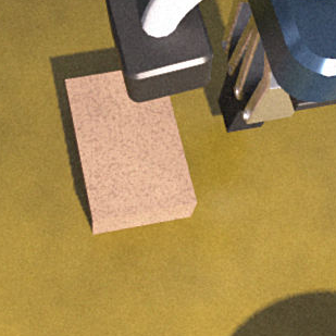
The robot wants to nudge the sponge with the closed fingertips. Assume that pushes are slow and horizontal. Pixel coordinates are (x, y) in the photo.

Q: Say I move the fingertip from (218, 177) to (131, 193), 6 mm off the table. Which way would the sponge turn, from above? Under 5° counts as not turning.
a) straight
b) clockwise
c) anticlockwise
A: b

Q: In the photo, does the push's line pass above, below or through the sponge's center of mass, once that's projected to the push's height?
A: Below it

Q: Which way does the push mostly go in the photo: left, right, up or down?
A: left
